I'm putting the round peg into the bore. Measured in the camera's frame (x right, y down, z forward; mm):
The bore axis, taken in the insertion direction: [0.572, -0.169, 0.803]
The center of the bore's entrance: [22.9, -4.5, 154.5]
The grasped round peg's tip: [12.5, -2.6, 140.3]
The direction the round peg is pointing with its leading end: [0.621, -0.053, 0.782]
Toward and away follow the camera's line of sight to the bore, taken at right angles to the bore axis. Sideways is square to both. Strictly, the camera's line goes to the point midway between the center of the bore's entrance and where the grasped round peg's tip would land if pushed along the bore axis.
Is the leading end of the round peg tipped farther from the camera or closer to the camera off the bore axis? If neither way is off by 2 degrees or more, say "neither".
neither
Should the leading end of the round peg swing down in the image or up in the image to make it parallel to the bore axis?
Up
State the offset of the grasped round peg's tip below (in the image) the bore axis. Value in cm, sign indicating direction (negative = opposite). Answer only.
-0.11
